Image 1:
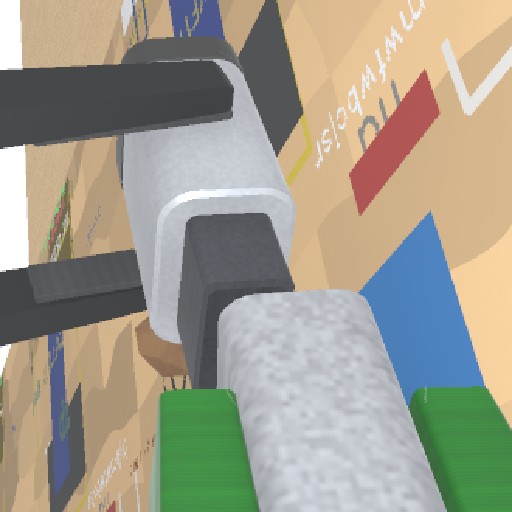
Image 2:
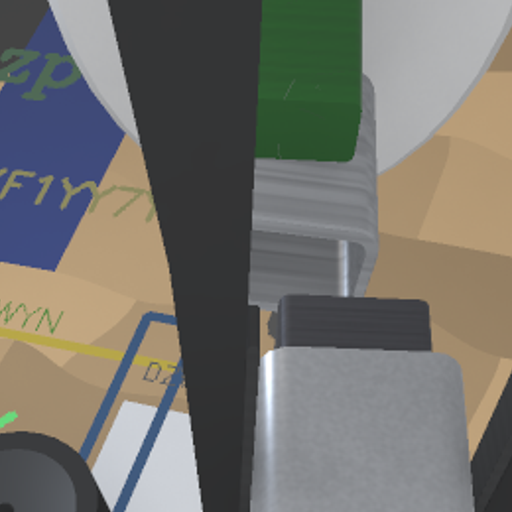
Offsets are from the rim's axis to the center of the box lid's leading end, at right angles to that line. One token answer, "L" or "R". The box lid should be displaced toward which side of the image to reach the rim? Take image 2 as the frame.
R
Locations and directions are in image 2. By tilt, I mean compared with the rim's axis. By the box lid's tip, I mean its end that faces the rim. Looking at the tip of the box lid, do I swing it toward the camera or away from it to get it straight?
Toward
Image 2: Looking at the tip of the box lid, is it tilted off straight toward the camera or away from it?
Away
